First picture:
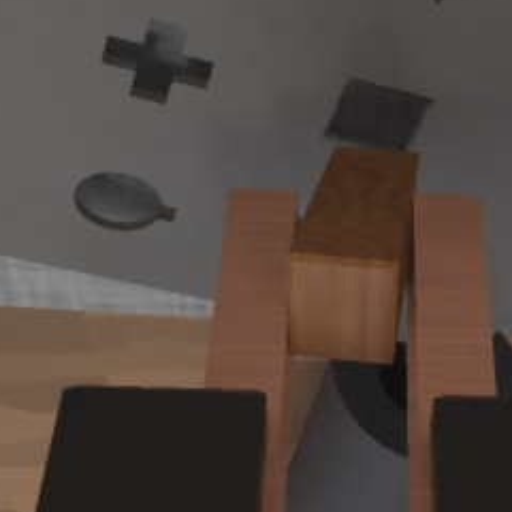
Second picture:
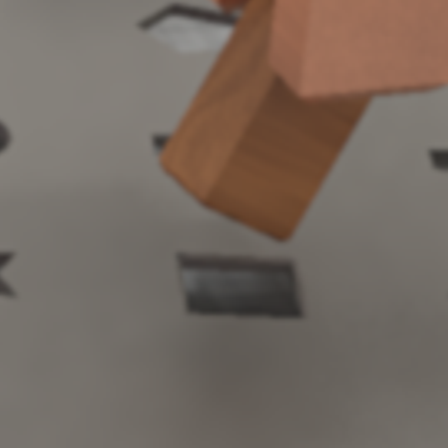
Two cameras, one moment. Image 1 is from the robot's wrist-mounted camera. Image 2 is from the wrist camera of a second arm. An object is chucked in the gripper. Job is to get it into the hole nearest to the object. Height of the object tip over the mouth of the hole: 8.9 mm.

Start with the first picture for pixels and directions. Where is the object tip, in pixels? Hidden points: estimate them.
(375, 188)
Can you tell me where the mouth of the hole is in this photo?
(377, 120)
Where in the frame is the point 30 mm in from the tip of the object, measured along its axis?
(348, 280)
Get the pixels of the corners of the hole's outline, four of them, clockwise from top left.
(350, 79), (433, 101), (402, 158), (323, 138)
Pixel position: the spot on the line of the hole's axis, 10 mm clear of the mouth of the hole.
(377, 177)
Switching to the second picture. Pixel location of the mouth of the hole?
(241, 285)
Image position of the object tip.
(220, 205)
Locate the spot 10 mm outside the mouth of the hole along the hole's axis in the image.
(252, 192)
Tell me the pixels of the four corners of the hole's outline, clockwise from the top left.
(180, 254), (292, 260), (304, 317), (188, 311)
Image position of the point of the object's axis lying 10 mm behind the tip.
(274, 112)
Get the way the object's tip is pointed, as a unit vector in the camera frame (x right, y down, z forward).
[-0.50, 0.85, 0.17]
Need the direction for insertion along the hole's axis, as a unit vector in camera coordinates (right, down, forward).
[-0.10, 0.86, 0.50]
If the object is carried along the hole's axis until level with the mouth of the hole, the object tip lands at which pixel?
(210, 288)
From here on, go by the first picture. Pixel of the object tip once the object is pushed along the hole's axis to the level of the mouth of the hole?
(376, 137)
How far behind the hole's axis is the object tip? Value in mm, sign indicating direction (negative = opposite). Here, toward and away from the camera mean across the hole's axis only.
3.1
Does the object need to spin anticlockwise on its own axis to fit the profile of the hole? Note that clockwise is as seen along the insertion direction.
no
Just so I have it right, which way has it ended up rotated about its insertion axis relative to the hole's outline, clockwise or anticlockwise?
Anticlockwise
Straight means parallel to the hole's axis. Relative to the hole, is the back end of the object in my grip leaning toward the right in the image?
No
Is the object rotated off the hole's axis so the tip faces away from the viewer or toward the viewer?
away
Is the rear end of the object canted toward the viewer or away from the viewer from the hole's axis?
toward
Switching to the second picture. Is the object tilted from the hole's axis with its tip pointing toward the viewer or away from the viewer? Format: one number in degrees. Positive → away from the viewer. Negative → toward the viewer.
-19
